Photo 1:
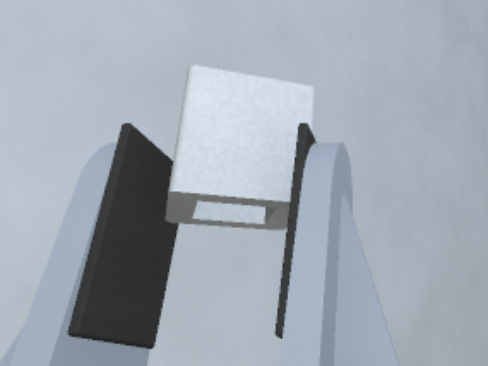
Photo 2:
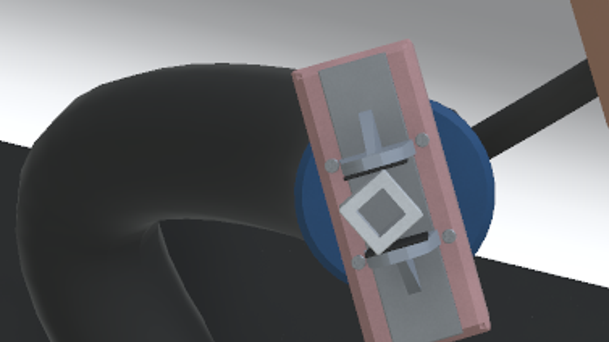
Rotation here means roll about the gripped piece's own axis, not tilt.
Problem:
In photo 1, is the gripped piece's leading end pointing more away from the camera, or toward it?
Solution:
Away
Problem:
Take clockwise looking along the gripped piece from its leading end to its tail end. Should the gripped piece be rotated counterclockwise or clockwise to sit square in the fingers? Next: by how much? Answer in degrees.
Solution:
Clockwise, 26 degrees
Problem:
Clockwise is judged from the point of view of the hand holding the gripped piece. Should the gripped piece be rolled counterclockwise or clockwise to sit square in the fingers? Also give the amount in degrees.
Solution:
Counterclockwise, 26 degrees
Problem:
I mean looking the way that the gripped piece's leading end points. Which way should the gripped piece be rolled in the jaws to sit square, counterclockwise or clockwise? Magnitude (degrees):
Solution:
Counterclockwise, 26 degrees
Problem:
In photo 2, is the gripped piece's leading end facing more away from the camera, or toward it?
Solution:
Toward
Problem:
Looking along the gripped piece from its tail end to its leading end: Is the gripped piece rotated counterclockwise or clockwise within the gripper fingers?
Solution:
Clockwise
